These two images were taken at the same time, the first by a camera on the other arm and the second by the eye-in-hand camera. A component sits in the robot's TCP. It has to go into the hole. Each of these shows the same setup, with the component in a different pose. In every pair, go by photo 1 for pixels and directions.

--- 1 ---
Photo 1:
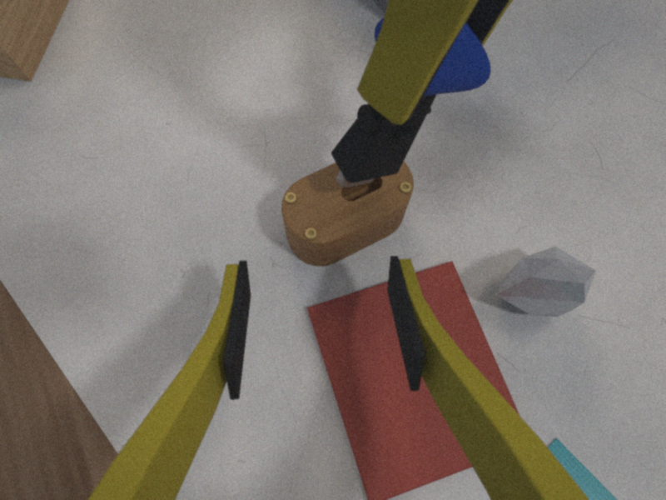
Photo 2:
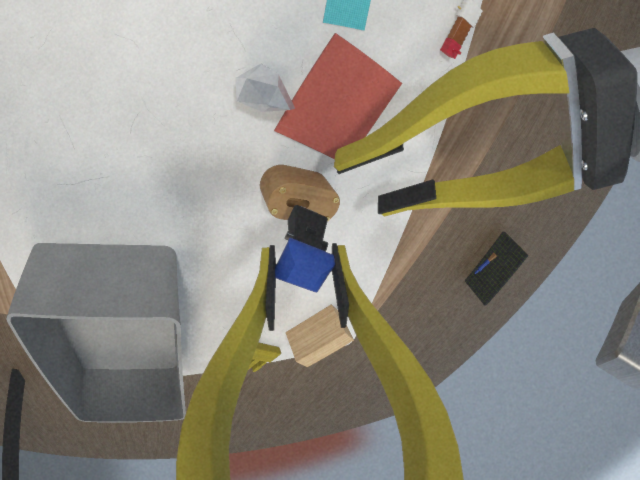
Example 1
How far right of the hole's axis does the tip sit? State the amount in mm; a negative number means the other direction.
-2.7
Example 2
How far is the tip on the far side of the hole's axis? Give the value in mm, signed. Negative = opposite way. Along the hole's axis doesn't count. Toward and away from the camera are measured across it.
-2.0
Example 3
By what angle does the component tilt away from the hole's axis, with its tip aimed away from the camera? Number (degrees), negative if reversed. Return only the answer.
-13.8
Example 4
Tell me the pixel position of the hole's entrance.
[362, 187]
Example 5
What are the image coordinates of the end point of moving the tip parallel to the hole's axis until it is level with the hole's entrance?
[353, 191]
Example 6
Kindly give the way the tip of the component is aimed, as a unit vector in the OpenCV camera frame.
[-0.35, 0.49, 0.80]
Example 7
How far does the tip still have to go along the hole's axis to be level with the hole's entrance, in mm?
8.9 mm

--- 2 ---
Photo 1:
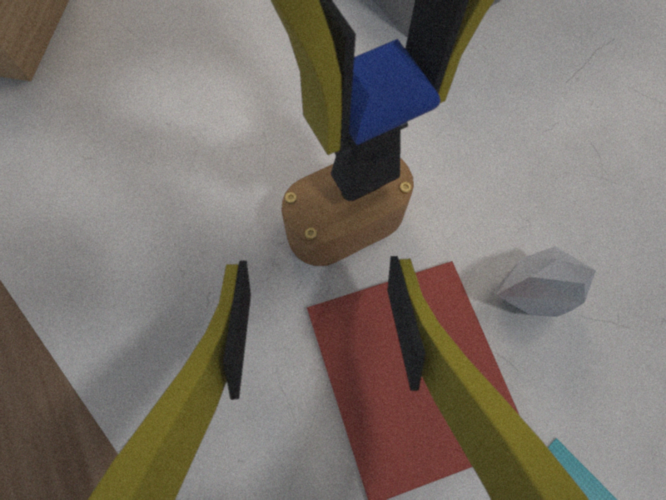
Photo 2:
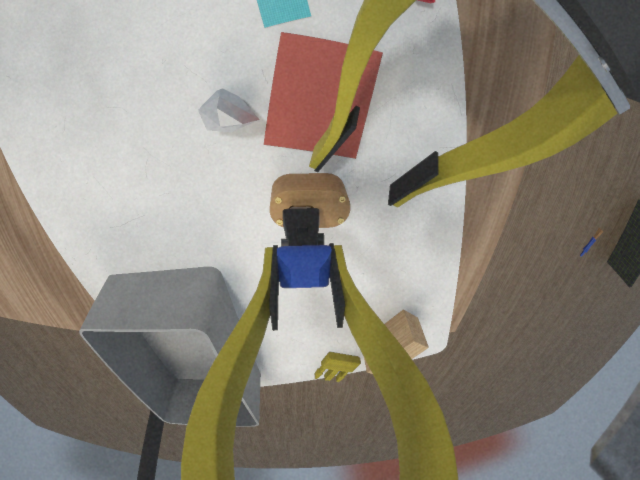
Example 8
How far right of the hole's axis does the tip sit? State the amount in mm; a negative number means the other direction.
+0.5
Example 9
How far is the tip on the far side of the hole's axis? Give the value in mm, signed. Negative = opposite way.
0.0
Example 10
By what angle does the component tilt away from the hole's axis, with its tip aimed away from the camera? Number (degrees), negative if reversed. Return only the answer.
+0.1
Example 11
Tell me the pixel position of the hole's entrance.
[362, 187]
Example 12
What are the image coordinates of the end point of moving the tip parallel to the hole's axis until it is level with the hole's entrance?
[363, 187]
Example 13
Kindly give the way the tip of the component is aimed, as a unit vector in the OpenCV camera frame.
[-0.02, 0.34, 0.94]
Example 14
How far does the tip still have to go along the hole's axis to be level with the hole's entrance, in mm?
1.0 mm

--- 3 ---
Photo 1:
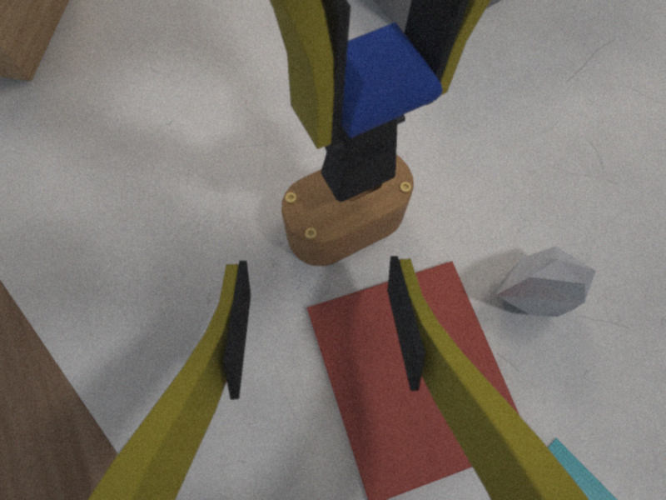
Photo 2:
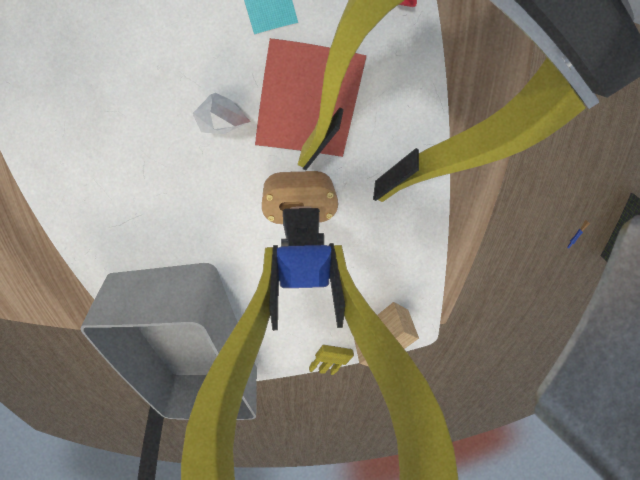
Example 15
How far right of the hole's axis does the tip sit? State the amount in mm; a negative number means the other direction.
-1.9
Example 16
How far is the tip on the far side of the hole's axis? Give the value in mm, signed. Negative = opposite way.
-5.9
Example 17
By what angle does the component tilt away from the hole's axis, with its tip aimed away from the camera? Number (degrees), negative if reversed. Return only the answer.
-0.8
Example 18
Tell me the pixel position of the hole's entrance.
[362, 187]
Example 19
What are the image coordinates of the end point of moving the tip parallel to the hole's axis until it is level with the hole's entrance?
[354, 202]
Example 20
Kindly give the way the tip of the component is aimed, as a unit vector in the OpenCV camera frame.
[-0.04, 0.35, 0.93]
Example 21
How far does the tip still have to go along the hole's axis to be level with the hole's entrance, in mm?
11.1 mm
